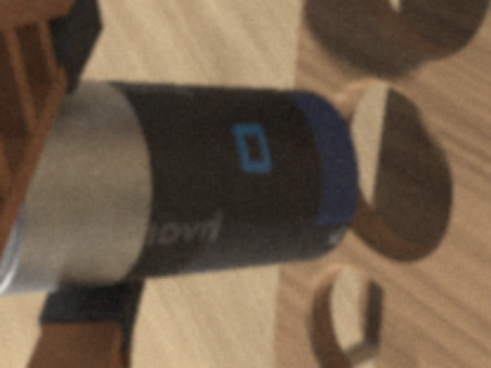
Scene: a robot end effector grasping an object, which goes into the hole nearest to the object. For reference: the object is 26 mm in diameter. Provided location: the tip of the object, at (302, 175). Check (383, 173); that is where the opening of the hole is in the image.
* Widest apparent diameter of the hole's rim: 178 px
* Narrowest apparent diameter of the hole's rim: 114 px
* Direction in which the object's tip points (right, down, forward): [0.70, -0.06, 0.71]
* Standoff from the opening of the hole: 10.2 mm
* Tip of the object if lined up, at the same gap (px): (333, 191)
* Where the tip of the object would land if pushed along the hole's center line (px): (352, 158)
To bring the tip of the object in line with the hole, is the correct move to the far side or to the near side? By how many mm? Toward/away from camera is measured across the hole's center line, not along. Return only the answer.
6.2 mm to the near side
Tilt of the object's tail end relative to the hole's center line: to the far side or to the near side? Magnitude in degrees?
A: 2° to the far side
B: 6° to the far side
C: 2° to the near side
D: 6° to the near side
D
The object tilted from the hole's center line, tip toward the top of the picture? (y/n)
No
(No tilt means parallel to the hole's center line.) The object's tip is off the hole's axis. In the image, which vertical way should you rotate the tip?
Up
